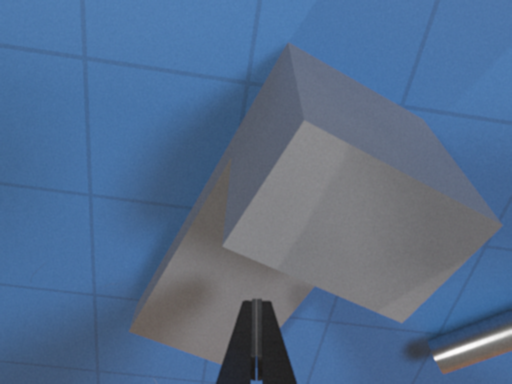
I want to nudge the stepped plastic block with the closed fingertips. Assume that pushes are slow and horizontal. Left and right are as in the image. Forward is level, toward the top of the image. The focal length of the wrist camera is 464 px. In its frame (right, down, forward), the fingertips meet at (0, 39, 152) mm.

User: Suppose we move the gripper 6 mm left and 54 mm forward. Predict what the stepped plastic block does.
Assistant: It slides, and turns clockwise by about 10° (seen from above).

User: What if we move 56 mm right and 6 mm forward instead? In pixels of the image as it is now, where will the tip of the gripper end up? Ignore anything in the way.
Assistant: (432, 298)

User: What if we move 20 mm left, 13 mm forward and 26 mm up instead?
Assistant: (180, 349)

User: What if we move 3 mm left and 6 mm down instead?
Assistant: (246, 297)

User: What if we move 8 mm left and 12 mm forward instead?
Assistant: (232, 283)
